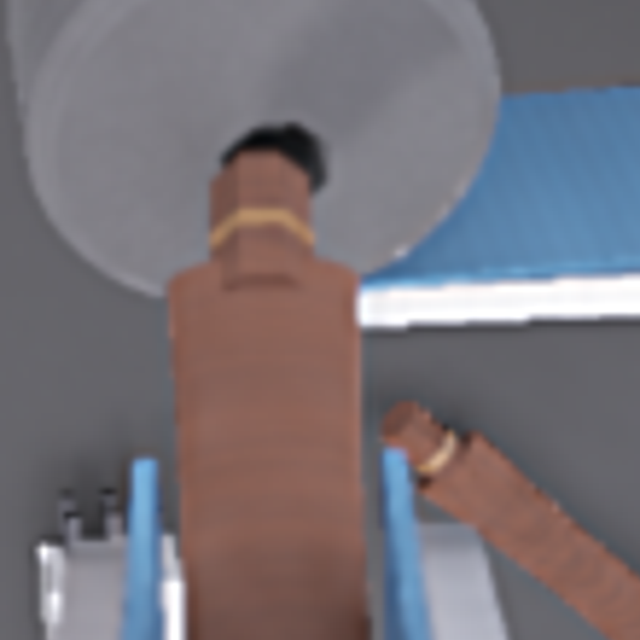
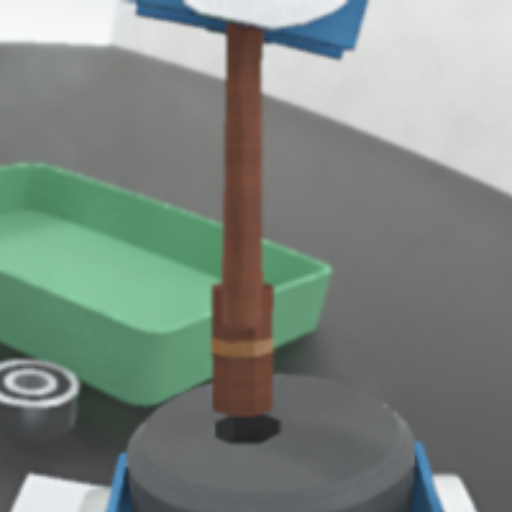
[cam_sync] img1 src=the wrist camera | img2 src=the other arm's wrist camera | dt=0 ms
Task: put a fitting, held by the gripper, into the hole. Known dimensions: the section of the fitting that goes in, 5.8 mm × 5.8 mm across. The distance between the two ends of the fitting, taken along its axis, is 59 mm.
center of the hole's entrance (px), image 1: (275, 169)
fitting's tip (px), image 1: (259, 192)
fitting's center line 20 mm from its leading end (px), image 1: (267, 407)
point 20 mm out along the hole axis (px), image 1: (341, 386)
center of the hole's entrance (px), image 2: (246, 428)
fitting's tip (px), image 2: (242, 407)
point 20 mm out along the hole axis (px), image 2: (237, 229)
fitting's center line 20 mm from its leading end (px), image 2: (242, 203)
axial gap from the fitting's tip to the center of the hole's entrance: 2 mm
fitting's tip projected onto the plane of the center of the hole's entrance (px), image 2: (243, 422)
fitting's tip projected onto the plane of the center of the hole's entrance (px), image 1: (255, 176)

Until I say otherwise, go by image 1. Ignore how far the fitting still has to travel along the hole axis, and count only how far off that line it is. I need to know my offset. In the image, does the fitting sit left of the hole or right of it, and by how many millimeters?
Left of it, 1 mm

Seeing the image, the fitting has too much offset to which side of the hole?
The left

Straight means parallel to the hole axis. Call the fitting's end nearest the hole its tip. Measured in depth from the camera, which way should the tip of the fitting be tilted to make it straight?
Toward the camera

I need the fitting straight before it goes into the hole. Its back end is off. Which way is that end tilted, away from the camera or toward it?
Toward the camera.
